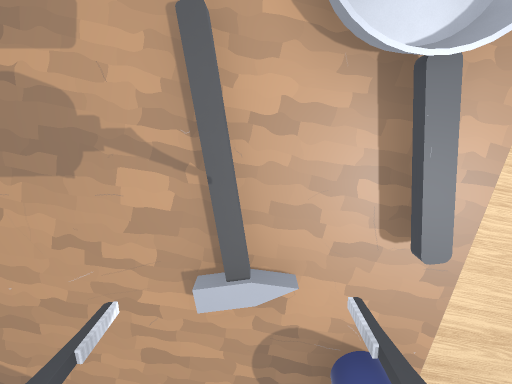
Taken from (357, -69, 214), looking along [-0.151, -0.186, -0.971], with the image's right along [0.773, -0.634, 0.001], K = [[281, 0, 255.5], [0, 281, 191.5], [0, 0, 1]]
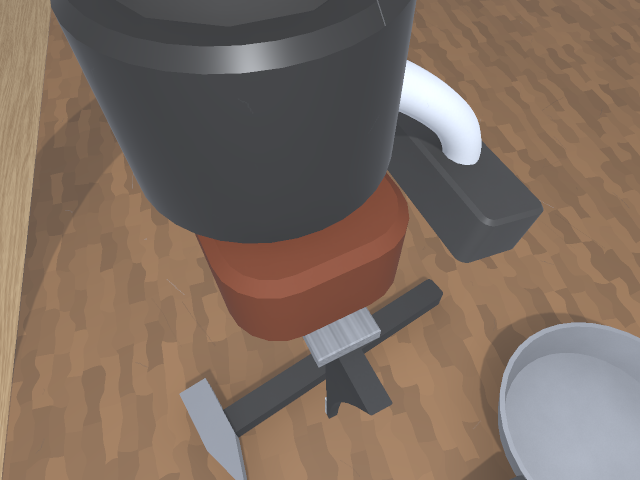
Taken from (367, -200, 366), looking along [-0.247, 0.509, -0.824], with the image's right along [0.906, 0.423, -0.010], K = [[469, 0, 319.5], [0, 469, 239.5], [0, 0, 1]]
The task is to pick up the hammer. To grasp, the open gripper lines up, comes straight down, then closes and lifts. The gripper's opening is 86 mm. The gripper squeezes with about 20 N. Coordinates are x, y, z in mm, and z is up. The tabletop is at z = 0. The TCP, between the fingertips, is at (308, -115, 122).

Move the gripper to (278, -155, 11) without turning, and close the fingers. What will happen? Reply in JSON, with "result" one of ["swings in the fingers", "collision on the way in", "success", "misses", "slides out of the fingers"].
{"result": "success"}

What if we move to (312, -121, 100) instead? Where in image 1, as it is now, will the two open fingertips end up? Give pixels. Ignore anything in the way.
(157, 280) and (346, 276)
